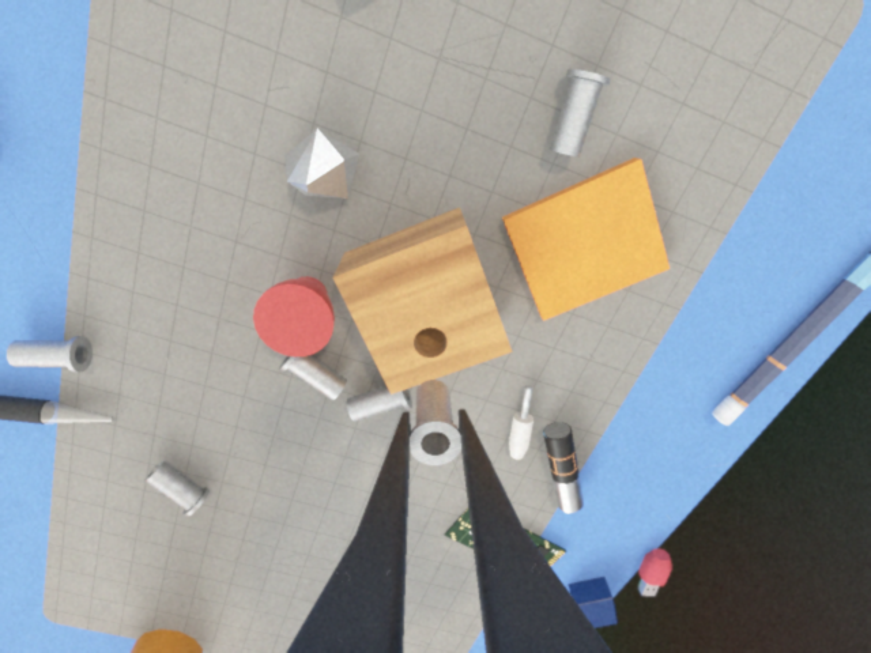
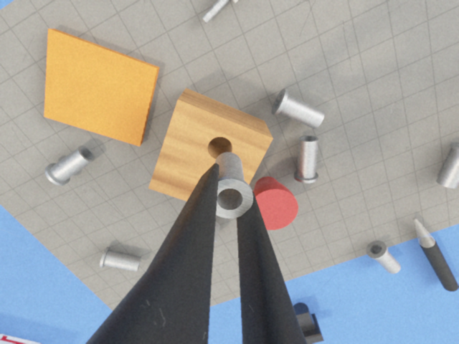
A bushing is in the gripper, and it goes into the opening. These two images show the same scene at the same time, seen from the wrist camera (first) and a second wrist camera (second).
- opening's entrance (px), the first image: [430, 342]
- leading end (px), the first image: [432, 394]
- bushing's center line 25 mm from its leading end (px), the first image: [435, 437]
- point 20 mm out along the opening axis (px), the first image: [431, 367]
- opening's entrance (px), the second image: [220, 148]
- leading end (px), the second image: [228, 164]
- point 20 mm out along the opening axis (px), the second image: [219, 164]
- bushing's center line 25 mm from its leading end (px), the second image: [229, 194]
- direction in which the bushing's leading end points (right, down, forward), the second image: [-0.02, -0.46, 0.89]
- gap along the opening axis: 29.6 mm
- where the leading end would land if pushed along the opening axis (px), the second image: [227, 141]
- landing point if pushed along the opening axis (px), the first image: [430, 355]
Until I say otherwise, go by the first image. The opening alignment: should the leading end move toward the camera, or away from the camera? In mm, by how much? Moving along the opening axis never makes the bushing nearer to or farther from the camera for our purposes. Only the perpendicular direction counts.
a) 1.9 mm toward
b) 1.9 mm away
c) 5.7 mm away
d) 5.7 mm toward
d
